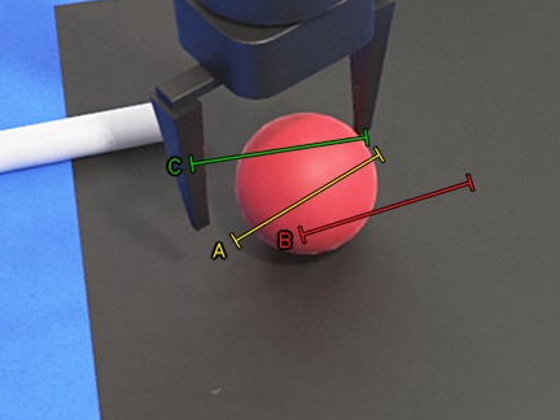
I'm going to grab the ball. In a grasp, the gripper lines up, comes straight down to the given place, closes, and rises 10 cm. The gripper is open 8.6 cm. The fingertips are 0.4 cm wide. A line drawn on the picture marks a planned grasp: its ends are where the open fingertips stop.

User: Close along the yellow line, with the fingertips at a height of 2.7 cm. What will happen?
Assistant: It's held firmly, and lifts cleanly.
